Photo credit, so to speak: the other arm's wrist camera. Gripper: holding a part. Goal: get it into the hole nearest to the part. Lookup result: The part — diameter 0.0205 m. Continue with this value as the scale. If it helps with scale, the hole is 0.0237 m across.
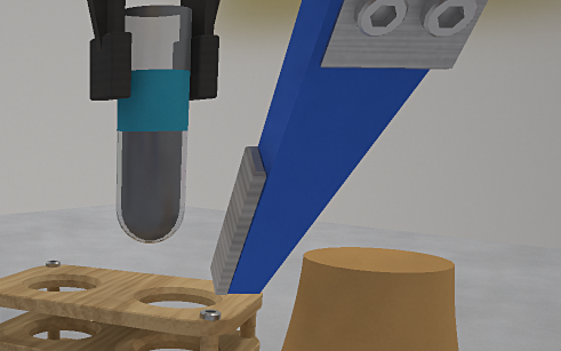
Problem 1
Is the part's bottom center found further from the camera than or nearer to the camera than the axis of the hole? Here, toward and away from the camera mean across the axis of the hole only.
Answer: Nearer
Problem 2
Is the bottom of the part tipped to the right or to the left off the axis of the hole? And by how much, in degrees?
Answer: 0°
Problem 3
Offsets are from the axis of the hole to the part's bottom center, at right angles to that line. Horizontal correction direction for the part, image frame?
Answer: right
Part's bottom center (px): (149, 242)
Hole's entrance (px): (177, 296)
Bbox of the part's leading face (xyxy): [142, 241, 156, 243]
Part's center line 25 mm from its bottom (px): (151, 158)
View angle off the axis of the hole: 76°
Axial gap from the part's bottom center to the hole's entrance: 18 mm
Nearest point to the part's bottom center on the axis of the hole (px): (179, 240)
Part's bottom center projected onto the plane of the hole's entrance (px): (148, 299)
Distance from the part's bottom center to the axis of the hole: 10 mm
